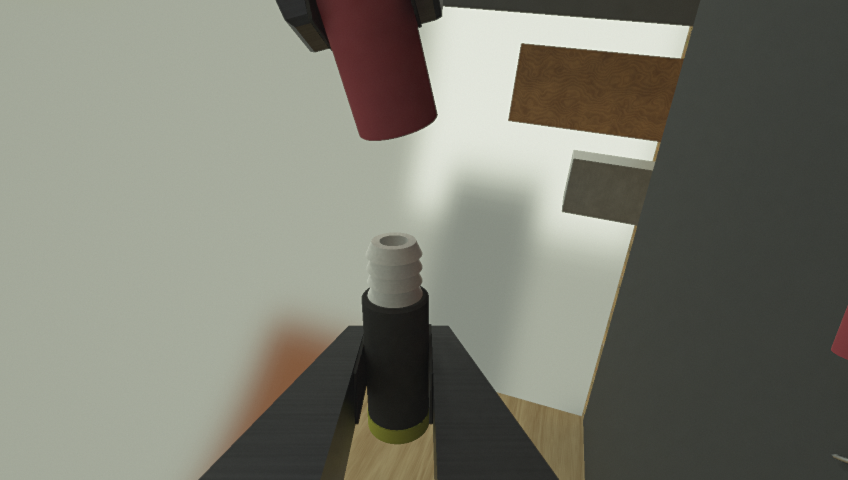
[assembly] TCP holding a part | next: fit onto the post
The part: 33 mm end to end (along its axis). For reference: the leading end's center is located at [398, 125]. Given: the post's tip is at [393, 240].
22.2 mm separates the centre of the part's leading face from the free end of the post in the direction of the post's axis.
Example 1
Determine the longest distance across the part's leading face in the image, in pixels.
81
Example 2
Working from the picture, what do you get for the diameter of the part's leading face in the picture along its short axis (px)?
23
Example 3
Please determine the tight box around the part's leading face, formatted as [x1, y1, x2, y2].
[359, 111, 437, 141]
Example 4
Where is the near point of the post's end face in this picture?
[393, 249]
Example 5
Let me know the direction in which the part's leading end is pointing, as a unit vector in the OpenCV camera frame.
[0.23, 0.84, 0.50]
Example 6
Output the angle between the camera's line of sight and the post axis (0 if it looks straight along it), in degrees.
68
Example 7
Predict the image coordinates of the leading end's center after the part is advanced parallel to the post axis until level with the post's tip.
[400, 223]
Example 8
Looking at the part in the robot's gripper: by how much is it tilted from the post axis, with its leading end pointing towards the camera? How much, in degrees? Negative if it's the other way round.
-8
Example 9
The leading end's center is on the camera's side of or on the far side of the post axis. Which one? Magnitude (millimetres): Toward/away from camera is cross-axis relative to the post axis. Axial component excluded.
10 mm to the far side
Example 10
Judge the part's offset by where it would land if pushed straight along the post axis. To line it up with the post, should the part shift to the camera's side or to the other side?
the camera's side
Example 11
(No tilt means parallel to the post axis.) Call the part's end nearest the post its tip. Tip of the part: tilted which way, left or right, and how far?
14° to the right
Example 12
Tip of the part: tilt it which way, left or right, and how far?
14° to the left
